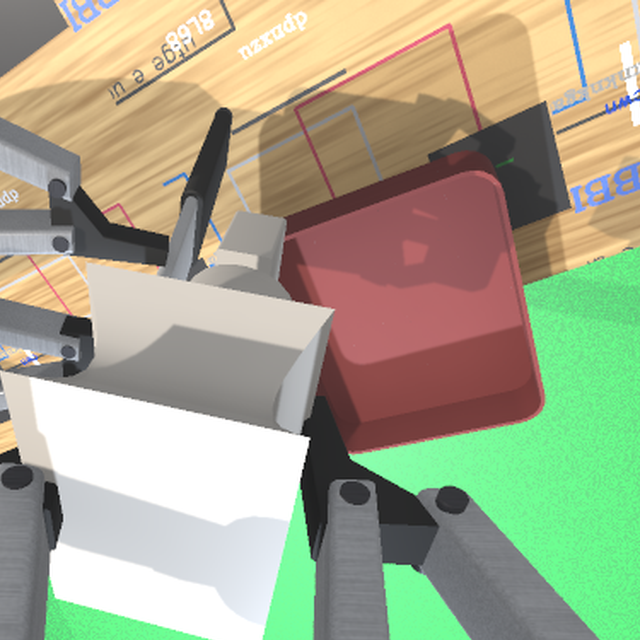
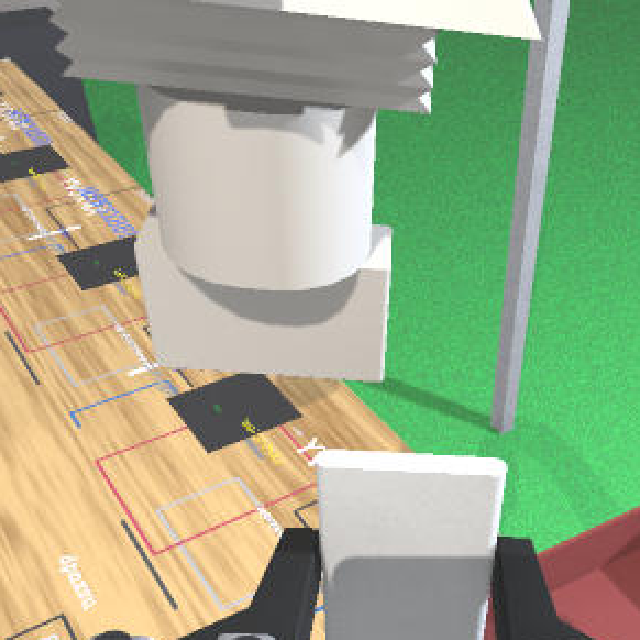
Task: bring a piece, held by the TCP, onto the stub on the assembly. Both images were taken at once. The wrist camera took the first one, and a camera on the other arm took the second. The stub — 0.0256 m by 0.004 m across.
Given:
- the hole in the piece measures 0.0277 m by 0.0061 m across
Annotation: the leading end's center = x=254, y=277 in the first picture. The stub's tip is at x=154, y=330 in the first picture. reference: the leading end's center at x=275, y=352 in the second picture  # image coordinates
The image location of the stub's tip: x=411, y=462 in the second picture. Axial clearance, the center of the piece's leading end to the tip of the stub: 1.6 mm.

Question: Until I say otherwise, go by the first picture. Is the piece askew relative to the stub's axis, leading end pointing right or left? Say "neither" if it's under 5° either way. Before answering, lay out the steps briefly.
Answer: Leading end at x=254, y=277
50 mm back along its center line: x=202, y=409
If it were straight, that would be at x=235, y=405
The difference has a component of 29.8 px left
At about 5.22 px/mm, that's 29.8 / 5.22 = 5.7 mm
Its back end leans asin(5.7 / 50) = 7° that way, so its leading end points right
=> Right

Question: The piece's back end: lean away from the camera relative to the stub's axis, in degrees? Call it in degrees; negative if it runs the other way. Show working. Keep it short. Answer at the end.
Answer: If it were straight, the piece would be seen about 29° from end-on
It's seen about 32° from end-on
Its back end leans 32 - 29 = 3° farther from the camera, so its leading end points closer to the camera
=> 3

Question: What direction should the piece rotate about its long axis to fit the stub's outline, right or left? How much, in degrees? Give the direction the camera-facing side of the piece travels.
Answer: 3° right

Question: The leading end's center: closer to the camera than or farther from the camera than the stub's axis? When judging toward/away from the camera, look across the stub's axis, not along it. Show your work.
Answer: The first picture: leading end at x=254, y=277, stub at x=154, y=330
The second picture: leading end at x=275, y=352, stub at x=411, y=462
Let g be the gap along the axis, d the offset away from the first picture's camera, and s the offset to the right in the first picture
s ≈ 21.8 mm
In the first picture it looks -21.2 mm out along the axis: 0.58 g + 0.81 d - 0.09 s = -21.2
In the second picture it looks 16.1 mm out along the axis: 0.81 g - 0.08 d + 0.59 s = 16.1
Solving: g = 1.5 mm, d = -24.9 mm
=> Closer

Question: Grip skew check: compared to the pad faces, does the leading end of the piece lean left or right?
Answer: Right
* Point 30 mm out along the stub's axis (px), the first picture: x=129, y=399
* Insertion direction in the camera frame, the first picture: [0.11, -0.65, 0.75]
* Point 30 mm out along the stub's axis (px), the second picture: x=421, y=239
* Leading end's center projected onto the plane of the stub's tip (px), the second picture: x=276, y=361
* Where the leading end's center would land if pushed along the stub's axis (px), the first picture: x=254, y=274

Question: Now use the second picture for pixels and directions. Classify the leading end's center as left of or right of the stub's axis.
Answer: Left
